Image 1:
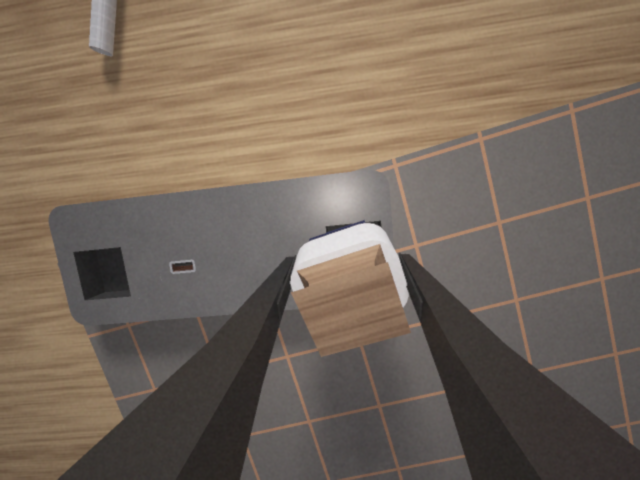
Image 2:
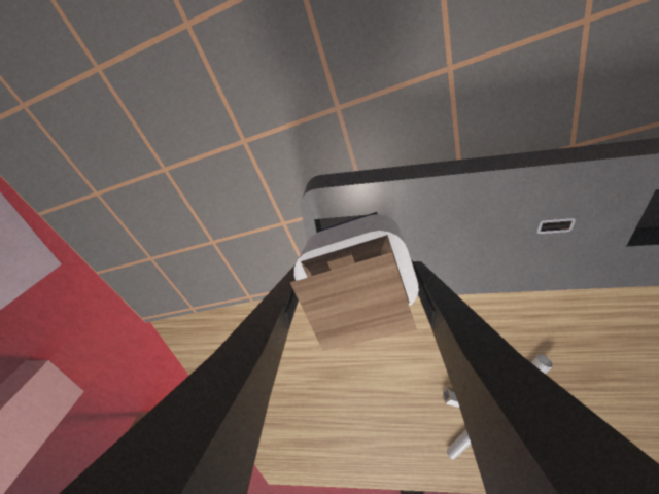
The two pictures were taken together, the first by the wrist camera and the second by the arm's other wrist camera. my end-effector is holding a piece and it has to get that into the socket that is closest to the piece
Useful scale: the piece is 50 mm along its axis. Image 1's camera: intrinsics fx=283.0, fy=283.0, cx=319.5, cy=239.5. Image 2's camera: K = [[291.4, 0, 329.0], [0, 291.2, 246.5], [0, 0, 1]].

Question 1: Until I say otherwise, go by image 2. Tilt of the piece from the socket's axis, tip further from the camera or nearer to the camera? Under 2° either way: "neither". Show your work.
Tip at (357,246)
50 mm back along its center line: (354,305)
If it were straight, that would be at (357,330)
The difference has a component of 22.1 px nearer to the camera
At about 2.05 px/mm, that's 22.1 / 2.05 = 10.8 mm
Its tail end leans asin(10.8 / 50) = 12° that way, so its tip points further from the camera
So: further
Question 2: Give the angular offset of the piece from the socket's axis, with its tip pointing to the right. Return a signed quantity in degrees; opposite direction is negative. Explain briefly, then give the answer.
Tip at (357,246)
50 mm back along its center line: (354,305)
If it were straight, that would be at (357,330)
The difference has a component of 3.8 px to the left
At about 3.03 px/mm, that's 3.8 / 3.03 = 1.3 mm
Its tail end leans asin(1.3 / 50) = 1° that way, so its tip points to the right
So: 1
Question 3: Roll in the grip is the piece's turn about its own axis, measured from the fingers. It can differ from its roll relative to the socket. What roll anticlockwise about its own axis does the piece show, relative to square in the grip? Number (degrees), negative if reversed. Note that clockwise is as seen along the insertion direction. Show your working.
Across its tip, its midline runs from (331,254) to (384,238)
Square in the fingers, that would run from (329,247) to (385,246)
So it's rolled about 17° anticlockwise
So: 17
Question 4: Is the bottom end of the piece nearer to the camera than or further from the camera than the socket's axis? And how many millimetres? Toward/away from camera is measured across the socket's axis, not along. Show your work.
Tip at (357,246), socket at (346,241)
Gap along the axis ≈ 5.1 mm
Pushed straight in, it lands at (357,241)
Its miss has a component of 1.0 px nearer to the camera
Scale that way ≈ 1.68 px/mm
Offset = 1.0 / 1.68 = 0.6 mm
So: nearer, 0.6 mm
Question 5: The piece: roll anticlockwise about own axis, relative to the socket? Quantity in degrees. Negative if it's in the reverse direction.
14
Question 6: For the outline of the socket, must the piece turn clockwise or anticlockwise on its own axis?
clockwise
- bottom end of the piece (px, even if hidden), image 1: (345,253)
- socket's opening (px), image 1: (355,250)
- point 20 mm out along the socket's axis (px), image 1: (358,258)
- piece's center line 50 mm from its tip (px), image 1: (352,312)
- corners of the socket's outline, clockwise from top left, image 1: (325,226), (381,220), (385,274), (331,279)
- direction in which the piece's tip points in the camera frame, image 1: [0.04, -0.36, 0.93]
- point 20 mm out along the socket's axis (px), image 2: (345,266)
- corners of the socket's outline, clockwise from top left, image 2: (313,219), (374,213), (377,262), (323,265)
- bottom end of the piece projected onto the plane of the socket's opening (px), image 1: (345,251)
